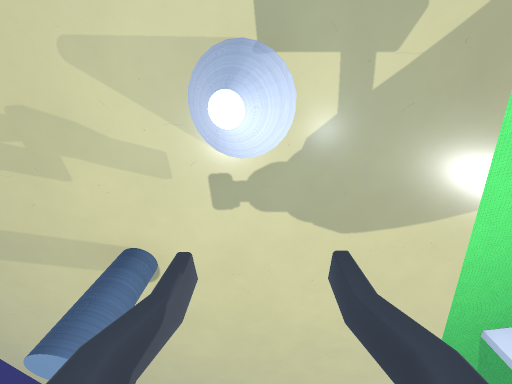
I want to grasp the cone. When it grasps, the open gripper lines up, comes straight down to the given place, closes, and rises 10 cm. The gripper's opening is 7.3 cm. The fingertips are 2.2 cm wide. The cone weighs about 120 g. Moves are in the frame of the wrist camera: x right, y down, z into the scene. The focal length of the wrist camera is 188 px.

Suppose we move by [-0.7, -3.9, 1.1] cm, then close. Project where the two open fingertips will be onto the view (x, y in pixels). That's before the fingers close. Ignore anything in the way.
[189, 194] and [310, 192]

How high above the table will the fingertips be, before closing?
5.0 cm

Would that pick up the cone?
No

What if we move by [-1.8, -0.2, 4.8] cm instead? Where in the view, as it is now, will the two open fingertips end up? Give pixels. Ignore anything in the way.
[192, 240] and [283, 239]

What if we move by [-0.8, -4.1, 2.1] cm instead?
[193, 192] and [304, 190]

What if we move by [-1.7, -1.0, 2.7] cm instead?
[183, 236] and [289, 234]

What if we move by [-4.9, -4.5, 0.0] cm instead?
[106, 184] and [239, 181]
